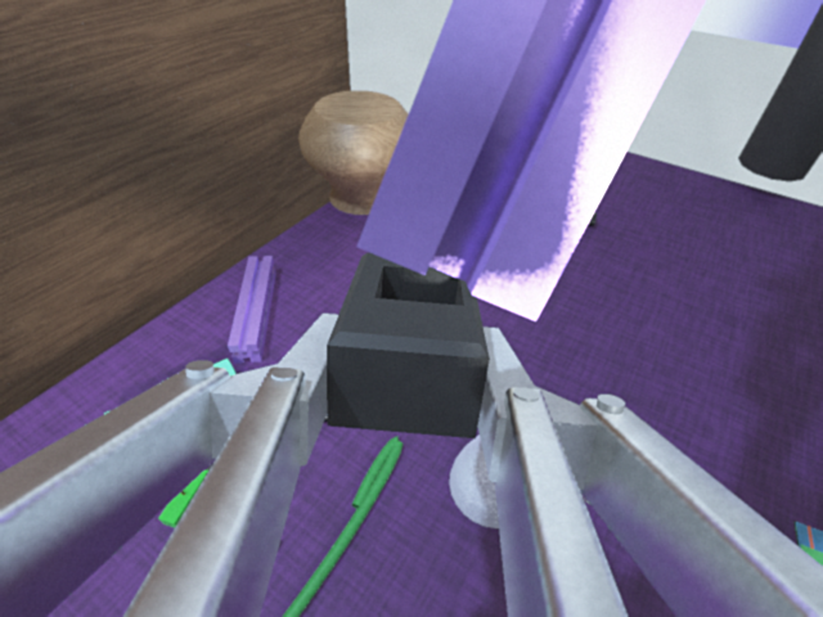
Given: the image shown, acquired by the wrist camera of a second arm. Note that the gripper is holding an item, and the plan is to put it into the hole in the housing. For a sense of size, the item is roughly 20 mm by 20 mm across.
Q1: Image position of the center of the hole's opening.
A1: x=420, y=284

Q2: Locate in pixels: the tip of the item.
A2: x=441, y=264

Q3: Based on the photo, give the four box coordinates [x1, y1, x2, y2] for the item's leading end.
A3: [356, 222, 535, 320]

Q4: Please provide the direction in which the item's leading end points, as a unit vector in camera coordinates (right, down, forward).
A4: [-0.39, 0.88, 0.27]

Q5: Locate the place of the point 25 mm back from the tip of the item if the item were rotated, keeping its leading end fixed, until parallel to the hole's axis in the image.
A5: x=468, y=26

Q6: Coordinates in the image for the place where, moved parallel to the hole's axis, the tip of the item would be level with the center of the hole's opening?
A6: x=422, y=434

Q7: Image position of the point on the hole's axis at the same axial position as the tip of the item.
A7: x=430, y=177

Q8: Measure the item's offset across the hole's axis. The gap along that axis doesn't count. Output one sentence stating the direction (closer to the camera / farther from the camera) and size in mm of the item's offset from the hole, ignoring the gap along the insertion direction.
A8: The item is 55.9 mm closer to the camera.

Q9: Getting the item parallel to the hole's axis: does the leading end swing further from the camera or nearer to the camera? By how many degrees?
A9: further, 10°

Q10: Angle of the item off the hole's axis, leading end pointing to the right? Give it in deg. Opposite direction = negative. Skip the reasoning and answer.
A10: -18

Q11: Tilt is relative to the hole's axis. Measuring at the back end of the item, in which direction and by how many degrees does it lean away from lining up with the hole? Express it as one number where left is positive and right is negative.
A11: -18°

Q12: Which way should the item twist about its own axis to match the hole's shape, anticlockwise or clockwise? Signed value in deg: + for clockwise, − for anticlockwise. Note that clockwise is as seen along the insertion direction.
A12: 0

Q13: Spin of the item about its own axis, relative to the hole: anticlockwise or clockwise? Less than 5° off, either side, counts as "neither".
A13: neither
